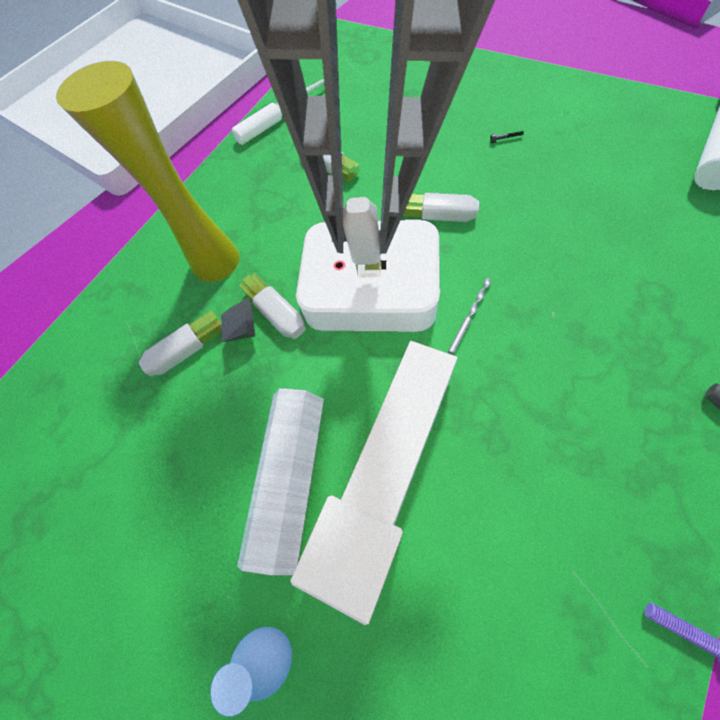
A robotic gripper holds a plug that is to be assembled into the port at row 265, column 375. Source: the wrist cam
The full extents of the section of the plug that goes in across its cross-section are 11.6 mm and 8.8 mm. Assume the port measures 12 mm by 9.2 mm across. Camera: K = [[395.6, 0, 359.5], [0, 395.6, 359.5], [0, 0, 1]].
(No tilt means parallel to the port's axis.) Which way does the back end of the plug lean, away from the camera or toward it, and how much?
Toward the camera, 3 degrees.

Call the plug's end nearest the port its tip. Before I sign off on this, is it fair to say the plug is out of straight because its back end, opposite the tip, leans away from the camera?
No

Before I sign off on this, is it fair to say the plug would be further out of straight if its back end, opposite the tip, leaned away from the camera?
No

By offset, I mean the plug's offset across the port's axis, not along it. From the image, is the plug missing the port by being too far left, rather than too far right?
Yes

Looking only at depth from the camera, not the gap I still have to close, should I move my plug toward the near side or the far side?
Toward the far side.

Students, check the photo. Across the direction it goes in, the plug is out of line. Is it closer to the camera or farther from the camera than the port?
Closer

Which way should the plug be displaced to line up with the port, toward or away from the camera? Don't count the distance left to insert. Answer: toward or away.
away
